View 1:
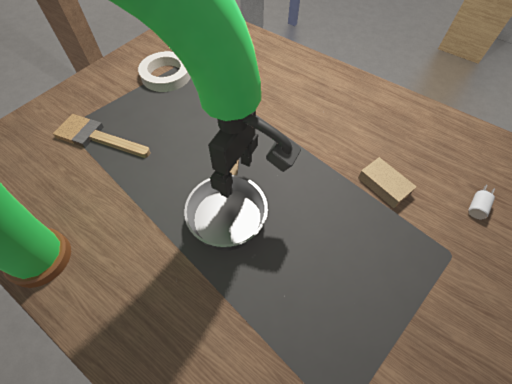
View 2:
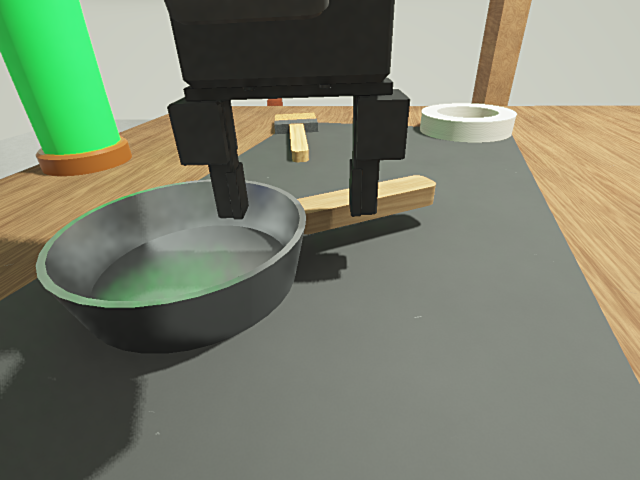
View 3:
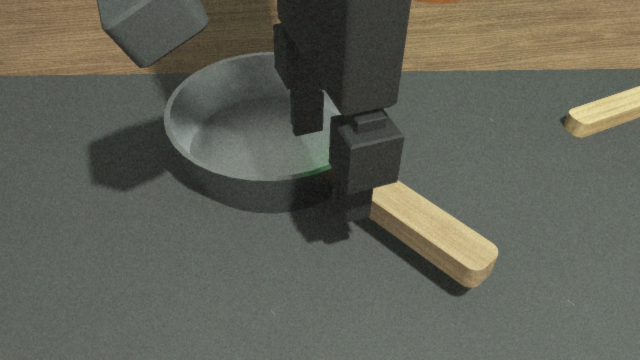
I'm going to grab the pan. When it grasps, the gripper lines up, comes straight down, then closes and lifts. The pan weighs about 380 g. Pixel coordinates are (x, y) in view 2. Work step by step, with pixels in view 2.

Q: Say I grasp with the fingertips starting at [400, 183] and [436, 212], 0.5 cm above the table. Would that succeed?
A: Way in: a finger hits the pan at [433, 181].
Answer: No.
